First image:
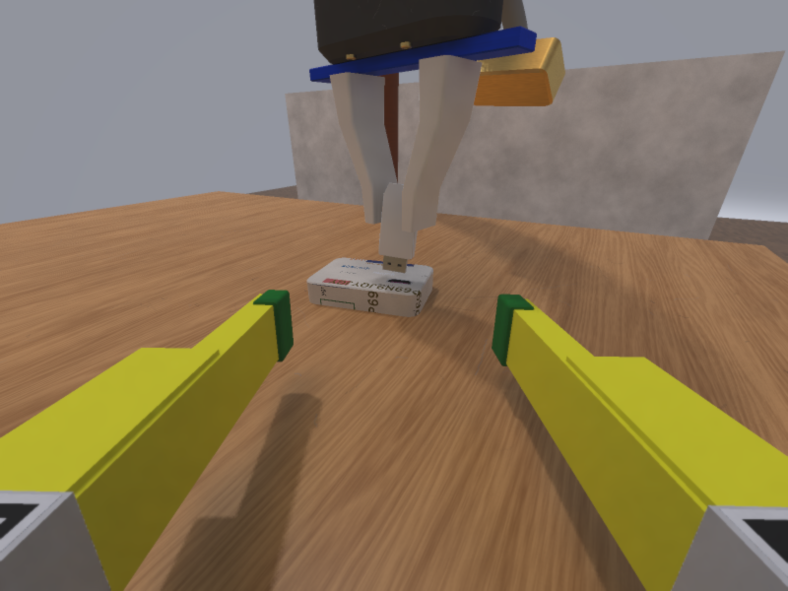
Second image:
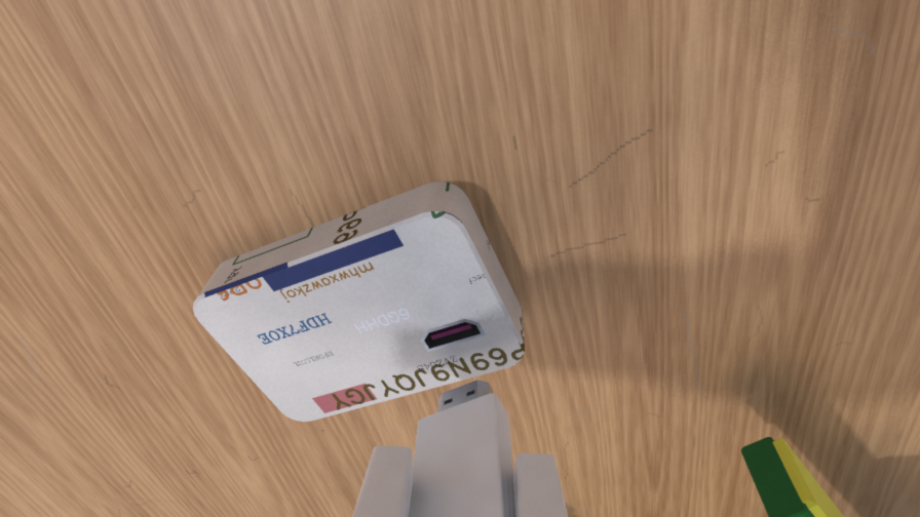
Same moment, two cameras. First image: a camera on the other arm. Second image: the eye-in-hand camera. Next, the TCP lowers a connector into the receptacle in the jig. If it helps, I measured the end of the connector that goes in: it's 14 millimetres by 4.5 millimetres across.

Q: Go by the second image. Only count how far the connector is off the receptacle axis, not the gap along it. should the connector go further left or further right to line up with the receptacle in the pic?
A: further left
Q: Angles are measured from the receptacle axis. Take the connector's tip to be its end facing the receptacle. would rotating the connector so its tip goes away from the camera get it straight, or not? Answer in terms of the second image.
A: no
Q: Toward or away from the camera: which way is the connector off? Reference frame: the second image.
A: Away from the camera
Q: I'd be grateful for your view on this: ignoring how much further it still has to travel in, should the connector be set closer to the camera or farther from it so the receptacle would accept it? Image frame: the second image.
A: closer
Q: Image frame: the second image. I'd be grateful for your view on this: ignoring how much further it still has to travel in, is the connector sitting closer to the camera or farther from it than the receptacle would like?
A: farther
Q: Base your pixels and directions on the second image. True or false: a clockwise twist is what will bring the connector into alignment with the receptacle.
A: True
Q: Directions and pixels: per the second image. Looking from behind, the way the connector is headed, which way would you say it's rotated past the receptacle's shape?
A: Counterclockwise.
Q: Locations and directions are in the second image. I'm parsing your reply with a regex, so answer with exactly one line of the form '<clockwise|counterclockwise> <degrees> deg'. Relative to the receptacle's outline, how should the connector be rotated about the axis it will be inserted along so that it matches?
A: clockwise 3 deg
